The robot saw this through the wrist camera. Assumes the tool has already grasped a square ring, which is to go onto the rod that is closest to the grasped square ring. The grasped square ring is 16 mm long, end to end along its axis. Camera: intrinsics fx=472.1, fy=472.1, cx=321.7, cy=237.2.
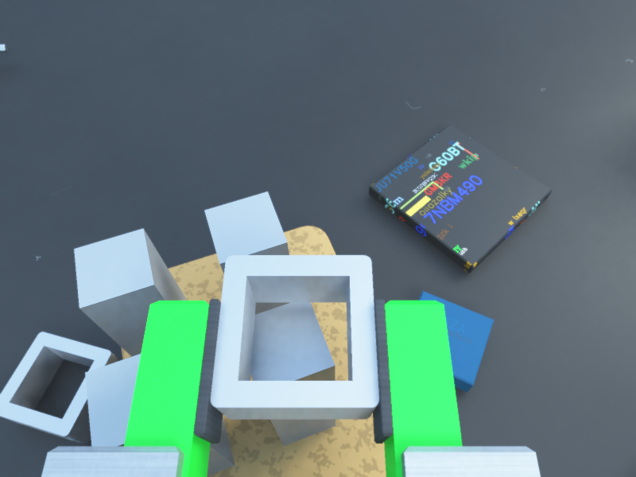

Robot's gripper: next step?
Tilt the square ring's top 5° to the far side, pivoting on its leading end. Twist it 20° counterclockwise, as seen from its top. Move the square ring 3 mm left and 3 mm to the far side. Then push it straight on.
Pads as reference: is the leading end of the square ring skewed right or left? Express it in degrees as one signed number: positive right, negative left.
0
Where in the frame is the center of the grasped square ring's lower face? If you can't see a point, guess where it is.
(300, 347)
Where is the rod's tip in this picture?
(284, 342)
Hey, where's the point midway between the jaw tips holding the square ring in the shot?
(298, 310)
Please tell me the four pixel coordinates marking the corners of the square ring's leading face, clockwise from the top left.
(237, 283), (365, 283), (371, 419), (224, 419)
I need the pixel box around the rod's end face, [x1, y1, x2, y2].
[236, 296, 335, 394]
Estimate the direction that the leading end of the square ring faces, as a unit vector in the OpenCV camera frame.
[0.00, 0.48, 0.88]
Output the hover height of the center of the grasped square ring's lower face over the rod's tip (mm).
3 mm
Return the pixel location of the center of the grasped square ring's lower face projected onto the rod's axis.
(282, 338)
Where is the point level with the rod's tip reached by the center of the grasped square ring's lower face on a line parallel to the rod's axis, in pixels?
(300, 351)
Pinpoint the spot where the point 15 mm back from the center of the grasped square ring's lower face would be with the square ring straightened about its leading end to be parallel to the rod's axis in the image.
(295, 321)
